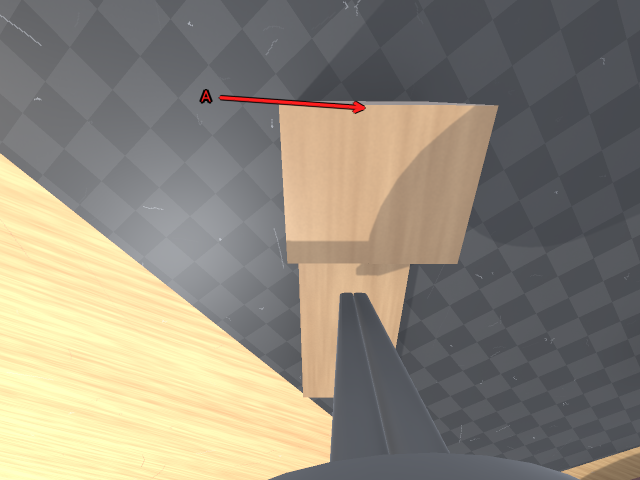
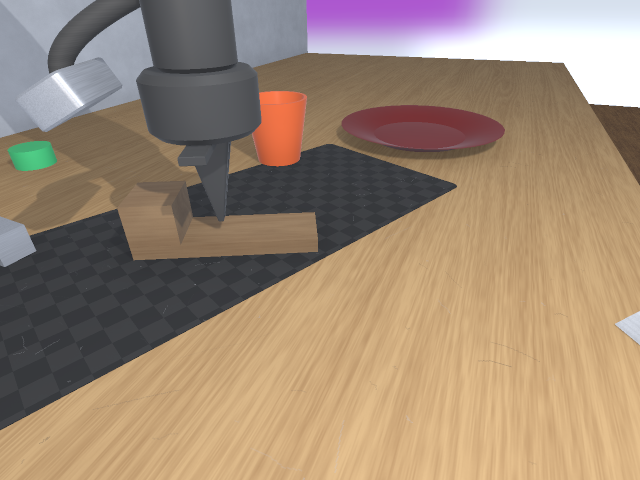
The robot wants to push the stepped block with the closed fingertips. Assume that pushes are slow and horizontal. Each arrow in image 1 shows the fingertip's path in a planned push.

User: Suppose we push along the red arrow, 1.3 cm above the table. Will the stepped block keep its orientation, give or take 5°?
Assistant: No.

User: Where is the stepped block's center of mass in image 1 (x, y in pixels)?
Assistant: [357, 246]
